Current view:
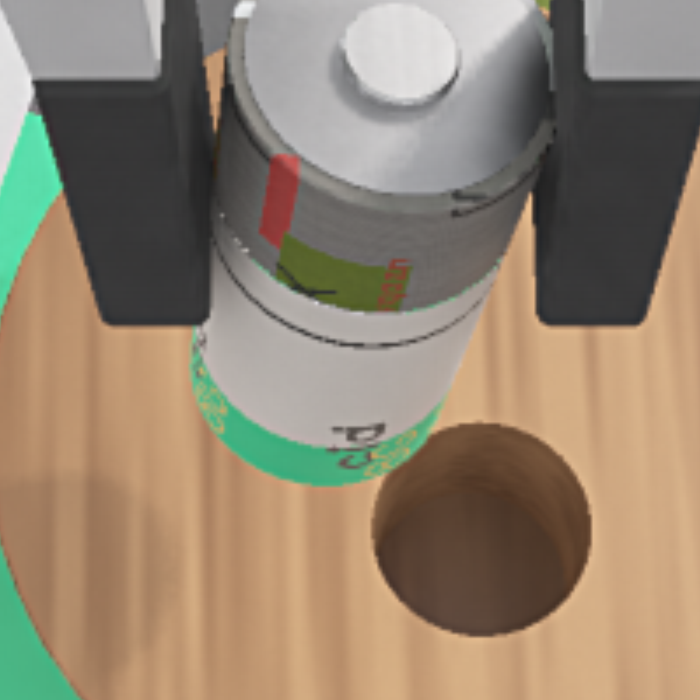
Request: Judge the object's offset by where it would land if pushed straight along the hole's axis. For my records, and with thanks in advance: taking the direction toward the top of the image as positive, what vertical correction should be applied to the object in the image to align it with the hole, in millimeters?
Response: -5.9 mm

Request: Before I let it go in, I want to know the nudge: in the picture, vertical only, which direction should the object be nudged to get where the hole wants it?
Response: Down

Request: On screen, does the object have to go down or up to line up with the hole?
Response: Down

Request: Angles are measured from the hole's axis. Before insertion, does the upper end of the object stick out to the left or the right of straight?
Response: right

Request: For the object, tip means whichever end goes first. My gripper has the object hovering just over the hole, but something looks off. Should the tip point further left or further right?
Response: Further right.

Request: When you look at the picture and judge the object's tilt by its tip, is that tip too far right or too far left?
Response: The tip is too far left.

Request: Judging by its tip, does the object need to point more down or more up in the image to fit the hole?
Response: up

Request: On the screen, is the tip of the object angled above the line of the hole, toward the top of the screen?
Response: No

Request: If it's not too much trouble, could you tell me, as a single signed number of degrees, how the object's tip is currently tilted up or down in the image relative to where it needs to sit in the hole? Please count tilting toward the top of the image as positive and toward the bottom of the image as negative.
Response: -9°

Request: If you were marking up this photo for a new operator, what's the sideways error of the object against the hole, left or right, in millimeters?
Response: Left, 18.6 mm

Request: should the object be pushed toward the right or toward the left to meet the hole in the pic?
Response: toward the right
